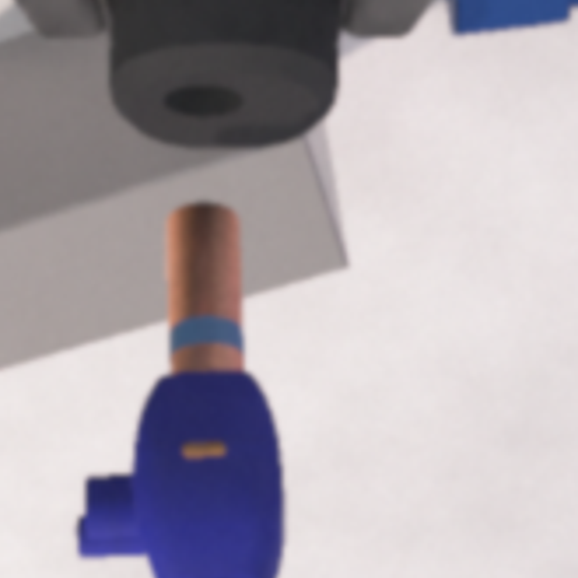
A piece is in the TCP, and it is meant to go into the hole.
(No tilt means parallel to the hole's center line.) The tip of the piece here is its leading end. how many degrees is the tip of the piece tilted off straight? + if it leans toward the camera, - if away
-11°

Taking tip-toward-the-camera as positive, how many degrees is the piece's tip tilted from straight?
-11 degrees

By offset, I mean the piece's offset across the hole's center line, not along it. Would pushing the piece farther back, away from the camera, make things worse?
Yes

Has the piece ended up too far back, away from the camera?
Yes

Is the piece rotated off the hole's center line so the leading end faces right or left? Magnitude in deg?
2° left

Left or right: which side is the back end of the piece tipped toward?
Right
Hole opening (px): [203, 101]
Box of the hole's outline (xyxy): [162, 85, 243, 116]
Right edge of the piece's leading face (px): [239, 219]
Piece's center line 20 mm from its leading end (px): [209, 434]
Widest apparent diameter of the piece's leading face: 74 px
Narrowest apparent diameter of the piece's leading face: 37 px
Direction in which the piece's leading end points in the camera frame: [-0.03, -0.95, 0.32]
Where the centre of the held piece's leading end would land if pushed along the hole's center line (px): [202, 133]
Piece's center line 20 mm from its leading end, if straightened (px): [202, 448]
